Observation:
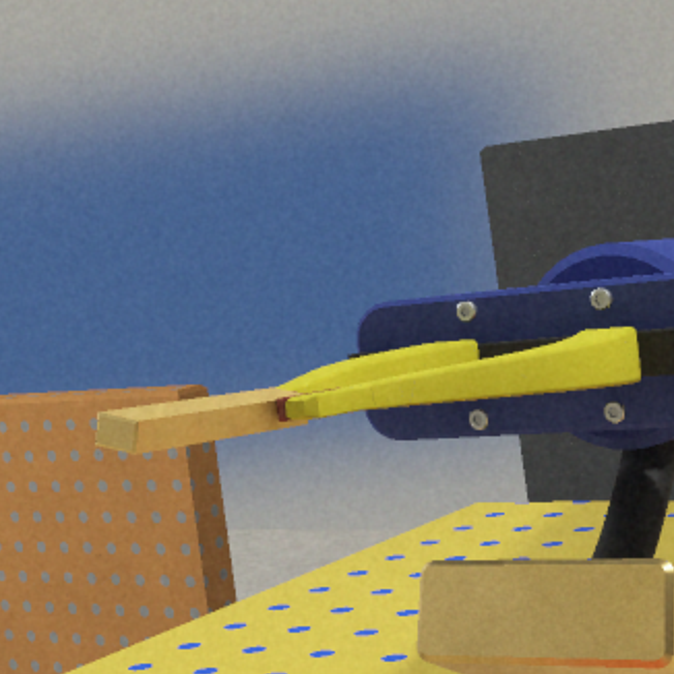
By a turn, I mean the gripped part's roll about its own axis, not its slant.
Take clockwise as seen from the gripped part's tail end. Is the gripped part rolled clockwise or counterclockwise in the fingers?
counterclockwise
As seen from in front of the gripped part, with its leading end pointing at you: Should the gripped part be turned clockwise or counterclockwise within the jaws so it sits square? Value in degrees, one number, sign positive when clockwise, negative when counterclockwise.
-14
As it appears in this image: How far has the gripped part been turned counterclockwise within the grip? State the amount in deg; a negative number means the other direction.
-14
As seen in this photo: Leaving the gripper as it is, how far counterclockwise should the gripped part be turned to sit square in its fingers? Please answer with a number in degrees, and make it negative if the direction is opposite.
+14
